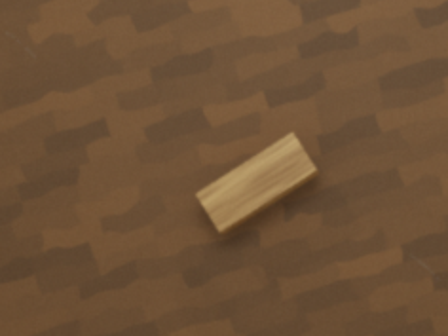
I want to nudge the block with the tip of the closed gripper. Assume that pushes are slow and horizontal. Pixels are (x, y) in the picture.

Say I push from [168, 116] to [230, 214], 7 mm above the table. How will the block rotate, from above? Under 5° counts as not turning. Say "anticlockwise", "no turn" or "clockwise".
anticlockwise
